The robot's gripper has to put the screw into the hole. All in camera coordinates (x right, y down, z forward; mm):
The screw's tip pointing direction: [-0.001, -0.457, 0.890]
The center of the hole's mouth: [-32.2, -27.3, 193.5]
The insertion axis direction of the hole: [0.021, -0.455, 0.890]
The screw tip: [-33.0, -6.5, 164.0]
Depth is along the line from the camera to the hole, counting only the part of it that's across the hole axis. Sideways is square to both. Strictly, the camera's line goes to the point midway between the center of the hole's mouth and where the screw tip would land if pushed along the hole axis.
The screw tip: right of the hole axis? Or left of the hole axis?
right
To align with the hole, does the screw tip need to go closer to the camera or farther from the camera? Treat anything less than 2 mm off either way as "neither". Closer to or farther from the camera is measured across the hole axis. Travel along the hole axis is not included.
closer
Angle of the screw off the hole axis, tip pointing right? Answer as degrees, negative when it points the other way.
-1
